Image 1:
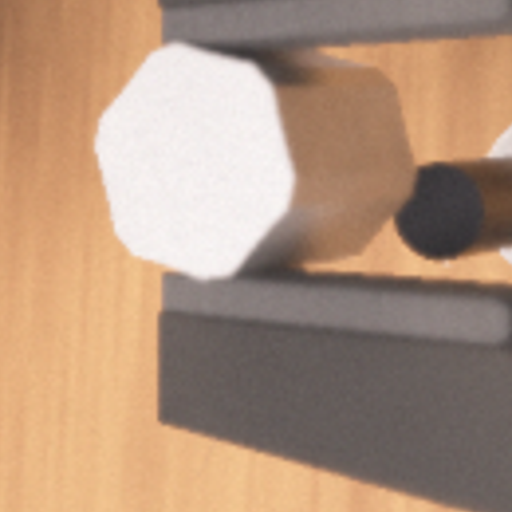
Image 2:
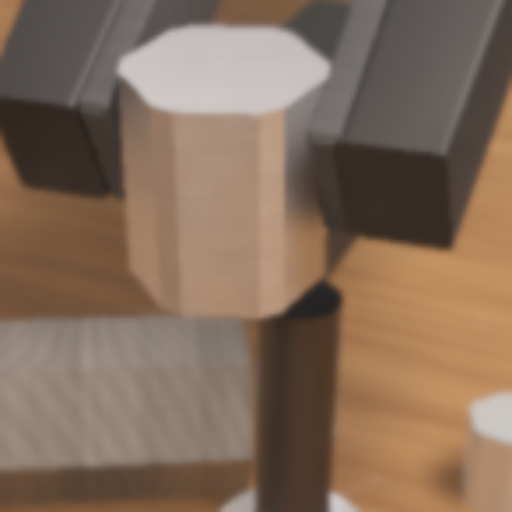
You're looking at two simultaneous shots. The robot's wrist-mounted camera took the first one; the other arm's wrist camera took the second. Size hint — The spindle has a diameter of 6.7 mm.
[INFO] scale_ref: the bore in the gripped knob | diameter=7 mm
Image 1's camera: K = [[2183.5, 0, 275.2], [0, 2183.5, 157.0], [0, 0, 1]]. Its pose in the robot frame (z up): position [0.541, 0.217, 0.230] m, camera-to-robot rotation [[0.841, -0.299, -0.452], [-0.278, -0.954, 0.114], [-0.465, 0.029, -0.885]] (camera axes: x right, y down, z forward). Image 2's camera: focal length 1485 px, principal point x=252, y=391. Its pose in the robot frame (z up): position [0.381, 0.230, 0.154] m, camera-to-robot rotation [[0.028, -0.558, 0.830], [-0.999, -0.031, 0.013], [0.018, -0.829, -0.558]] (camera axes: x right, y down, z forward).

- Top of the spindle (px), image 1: x=437, y=211
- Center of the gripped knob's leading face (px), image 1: x=324, y=154
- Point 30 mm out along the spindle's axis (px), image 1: x=220, y=239
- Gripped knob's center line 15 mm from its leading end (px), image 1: x=200, y=161
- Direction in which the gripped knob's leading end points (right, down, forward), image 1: [0.52, -0.03, 0.85]
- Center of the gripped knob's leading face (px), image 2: x=227, y=269
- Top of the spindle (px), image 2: x=300, y=297
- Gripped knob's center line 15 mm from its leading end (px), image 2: x=224, y=81
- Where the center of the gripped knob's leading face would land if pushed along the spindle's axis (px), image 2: x=227, y=325
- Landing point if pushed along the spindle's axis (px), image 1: x=356, y=152
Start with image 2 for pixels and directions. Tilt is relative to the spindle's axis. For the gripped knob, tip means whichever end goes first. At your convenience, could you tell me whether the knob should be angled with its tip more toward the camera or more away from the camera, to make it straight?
Toward
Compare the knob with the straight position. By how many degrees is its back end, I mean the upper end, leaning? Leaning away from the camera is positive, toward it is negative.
-3°
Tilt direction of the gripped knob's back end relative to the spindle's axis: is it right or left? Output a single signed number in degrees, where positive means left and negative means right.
1
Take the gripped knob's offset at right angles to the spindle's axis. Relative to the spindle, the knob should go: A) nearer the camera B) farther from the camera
B
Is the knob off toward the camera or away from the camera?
toward the camera
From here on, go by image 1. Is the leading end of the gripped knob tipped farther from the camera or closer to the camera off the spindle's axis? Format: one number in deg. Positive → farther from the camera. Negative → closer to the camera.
-4
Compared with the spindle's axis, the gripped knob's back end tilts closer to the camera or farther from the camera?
Farther
